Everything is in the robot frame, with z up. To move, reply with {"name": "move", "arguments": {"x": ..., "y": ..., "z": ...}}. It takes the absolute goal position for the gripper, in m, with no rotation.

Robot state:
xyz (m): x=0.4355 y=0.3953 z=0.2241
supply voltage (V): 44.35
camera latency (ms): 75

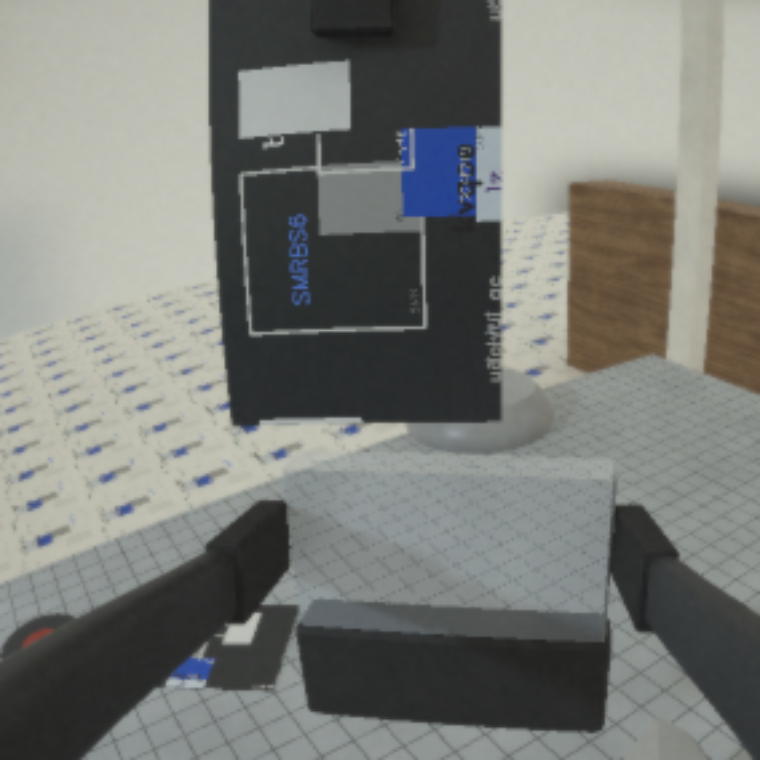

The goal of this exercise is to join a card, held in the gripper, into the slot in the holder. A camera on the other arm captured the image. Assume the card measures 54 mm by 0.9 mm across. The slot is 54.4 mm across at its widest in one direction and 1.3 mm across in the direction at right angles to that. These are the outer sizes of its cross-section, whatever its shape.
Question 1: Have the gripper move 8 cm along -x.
{"name": "move", "arguments": {"x": 0.3555, "y": 0.3953, "z": 0.2241}}
